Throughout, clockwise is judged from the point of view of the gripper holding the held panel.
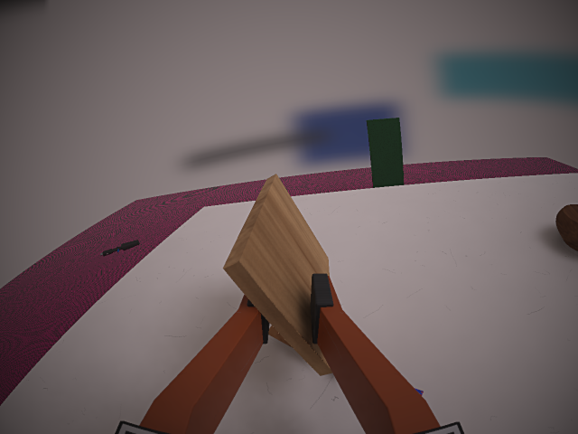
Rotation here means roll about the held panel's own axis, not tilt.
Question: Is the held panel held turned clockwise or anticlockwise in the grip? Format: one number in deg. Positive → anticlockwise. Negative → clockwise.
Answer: +30.5
